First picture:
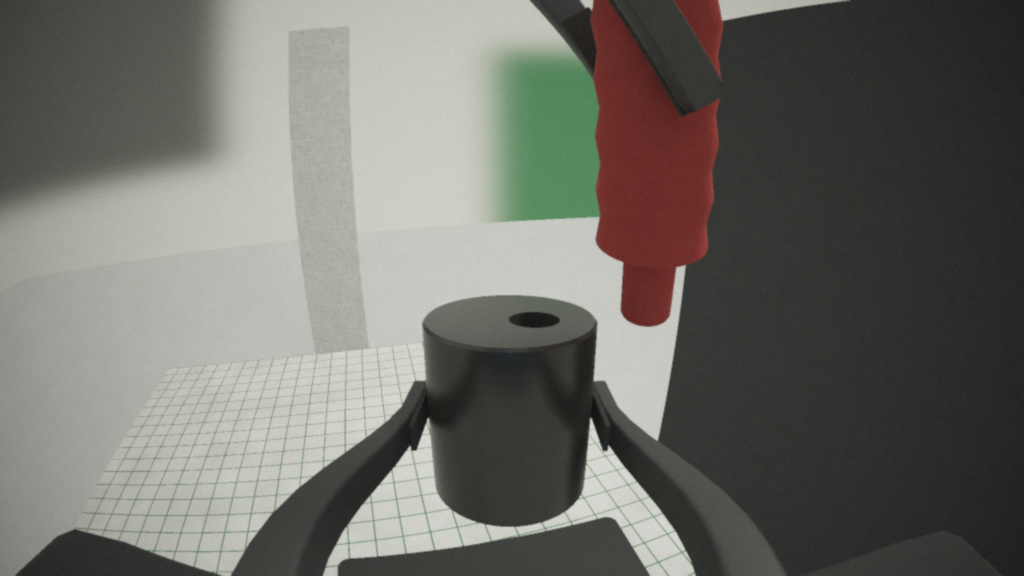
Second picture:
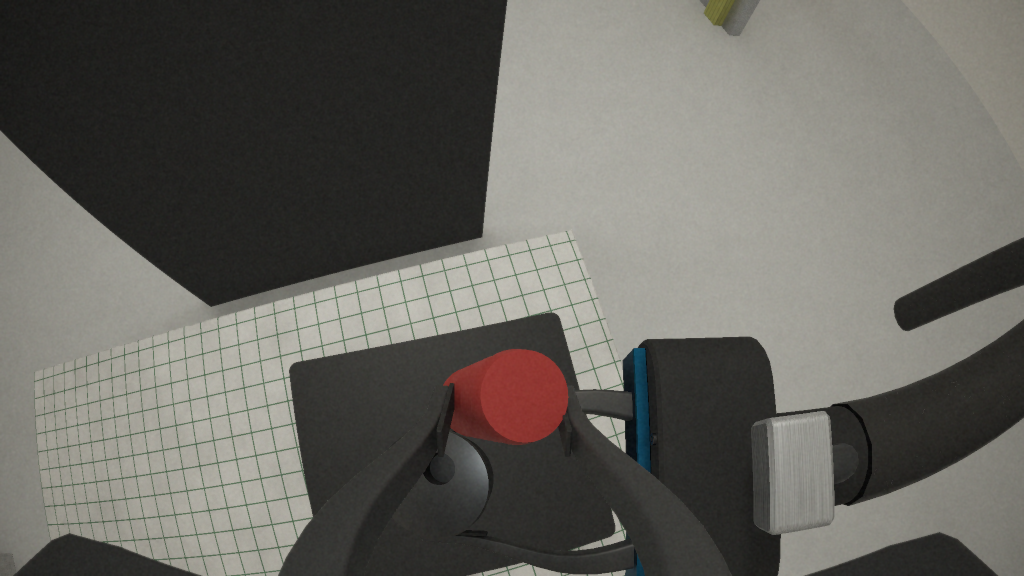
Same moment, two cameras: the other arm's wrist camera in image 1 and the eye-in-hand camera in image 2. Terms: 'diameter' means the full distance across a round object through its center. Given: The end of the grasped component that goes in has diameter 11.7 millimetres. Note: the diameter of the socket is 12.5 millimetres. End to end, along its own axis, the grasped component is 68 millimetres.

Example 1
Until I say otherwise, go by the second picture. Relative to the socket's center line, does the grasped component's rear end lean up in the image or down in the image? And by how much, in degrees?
5° down
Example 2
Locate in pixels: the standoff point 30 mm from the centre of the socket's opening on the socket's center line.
(425, 470)
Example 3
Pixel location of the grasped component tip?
(462, 403)
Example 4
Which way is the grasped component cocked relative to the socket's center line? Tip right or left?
left
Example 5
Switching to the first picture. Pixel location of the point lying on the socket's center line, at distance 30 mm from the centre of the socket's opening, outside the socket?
(535, 194)
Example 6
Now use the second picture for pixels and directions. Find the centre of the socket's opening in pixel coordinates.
(438, 468)
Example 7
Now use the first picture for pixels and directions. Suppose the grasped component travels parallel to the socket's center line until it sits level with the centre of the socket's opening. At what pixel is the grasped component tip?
(643, 330)
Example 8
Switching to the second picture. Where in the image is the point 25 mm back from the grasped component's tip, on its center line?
(479, 401)
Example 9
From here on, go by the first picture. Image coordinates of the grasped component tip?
(645, 312)
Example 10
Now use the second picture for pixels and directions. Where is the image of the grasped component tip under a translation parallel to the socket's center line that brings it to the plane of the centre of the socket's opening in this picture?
(463, 404)
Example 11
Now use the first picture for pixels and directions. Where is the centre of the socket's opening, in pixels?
(534, 319)
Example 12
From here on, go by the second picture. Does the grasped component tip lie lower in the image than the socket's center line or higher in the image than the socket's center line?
higher
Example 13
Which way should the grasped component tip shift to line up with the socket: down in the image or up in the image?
down
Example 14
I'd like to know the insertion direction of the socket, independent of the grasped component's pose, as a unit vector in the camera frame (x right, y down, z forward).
[-0.01, 0.35, 0.93]
